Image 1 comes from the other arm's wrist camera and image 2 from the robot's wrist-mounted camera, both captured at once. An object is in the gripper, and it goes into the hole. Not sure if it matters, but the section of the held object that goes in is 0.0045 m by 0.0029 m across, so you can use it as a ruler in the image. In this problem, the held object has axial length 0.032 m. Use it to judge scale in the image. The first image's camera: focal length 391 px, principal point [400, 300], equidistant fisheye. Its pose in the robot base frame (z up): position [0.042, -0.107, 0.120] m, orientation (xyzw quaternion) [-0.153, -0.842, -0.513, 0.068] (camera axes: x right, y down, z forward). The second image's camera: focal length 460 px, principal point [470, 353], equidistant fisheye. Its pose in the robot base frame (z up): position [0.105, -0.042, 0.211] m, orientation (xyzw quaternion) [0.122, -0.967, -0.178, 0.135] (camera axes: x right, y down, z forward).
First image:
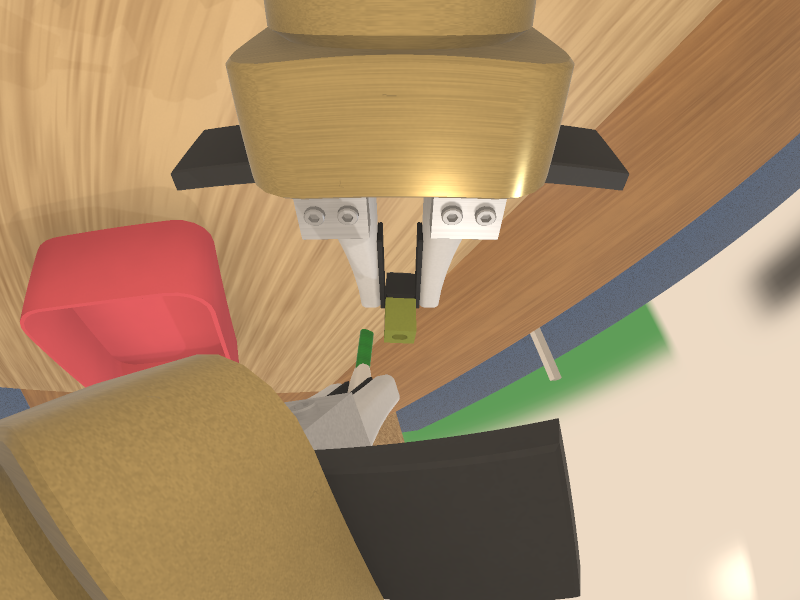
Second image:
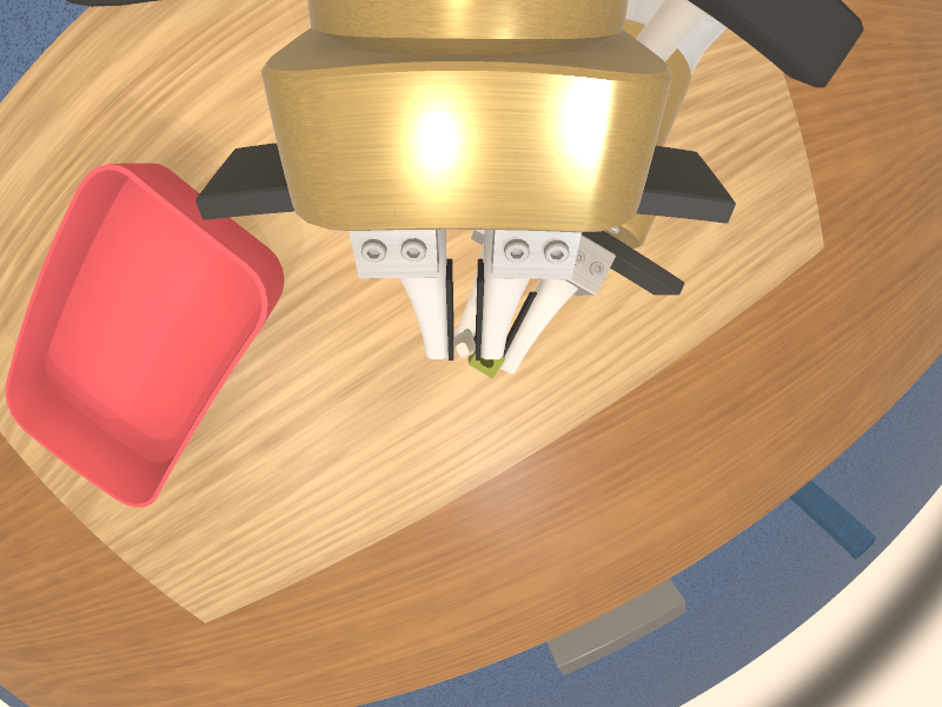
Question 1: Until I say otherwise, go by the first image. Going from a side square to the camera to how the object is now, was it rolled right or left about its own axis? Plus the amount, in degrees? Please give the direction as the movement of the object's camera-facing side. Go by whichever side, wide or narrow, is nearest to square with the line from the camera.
Can't tell exactly from this view: probably between 3.0° right and 35.0° right. I'd look again from closer, or from another side.

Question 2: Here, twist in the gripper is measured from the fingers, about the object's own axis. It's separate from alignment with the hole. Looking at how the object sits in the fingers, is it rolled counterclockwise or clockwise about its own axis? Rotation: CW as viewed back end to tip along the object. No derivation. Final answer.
Counterclockwise

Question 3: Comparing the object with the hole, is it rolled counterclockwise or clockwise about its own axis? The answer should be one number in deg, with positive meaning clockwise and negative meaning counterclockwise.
33.2

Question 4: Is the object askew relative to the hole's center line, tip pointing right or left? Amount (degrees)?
Right, 3.4°

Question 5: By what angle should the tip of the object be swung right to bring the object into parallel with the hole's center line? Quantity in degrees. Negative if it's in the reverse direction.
-3.4

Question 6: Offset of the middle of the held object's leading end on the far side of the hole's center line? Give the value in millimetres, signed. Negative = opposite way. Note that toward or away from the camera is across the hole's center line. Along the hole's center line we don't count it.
-4.8

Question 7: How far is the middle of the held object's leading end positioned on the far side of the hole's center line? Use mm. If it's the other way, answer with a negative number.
-4.8
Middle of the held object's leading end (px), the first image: [367, 332]
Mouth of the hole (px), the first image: [399, 337]
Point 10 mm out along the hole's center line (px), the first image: [399, 365]
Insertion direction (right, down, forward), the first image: [0.01, -0.83, 0.56]
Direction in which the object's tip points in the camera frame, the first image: [0.07, -0.83, 0.56]
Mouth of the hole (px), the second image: [487, 361]
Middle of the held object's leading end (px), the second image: [468, 335]
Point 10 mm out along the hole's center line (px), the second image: [488, 368]
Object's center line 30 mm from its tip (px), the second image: [463, 348]
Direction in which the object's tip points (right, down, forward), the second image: [0.04, -0.15, 0.99]
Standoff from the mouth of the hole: 1.2 mm
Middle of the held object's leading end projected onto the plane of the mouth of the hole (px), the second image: [468, 334]
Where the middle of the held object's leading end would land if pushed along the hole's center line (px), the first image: [367, 328]

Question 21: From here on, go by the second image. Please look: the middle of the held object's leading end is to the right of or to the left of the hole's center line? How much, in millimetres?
Left, 6.4 mm
